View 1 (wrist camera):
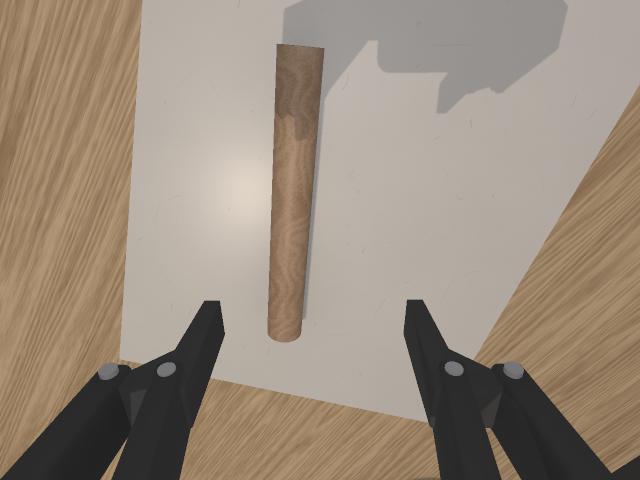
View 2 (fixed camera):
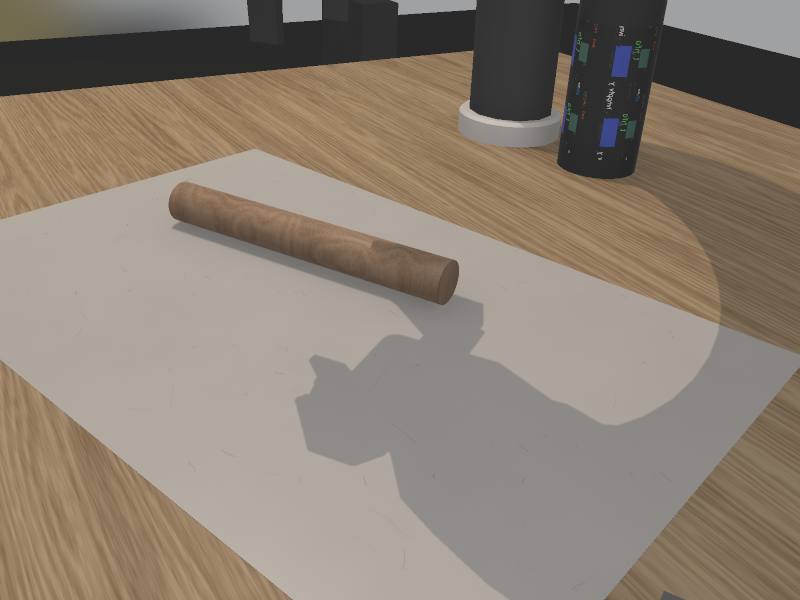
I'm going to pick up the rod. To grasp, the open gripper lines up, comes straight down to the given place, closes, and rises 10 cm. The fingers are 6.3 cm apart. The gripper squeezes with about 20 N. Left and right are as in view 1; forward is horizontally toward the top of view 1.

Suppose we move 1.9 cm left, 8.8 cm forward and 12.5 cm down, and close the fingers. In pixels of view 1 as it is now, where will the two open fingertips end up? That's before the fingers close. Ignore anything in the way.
(222, 37) and (341, 35)

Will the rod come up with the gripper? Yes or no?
Yes

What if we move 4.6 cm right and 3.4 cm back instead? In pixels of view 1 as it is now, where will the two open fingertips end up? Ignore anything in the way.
(352, 389) and (517, 388)

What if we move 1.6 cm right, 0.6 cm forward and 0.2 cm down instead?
(269, 299) and (453, 298)

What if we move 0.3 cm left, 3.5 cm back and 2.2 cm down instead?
(235, 350) and (380, 349)

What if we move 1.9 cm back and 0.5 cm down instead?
(231, 351) and (397, 350)
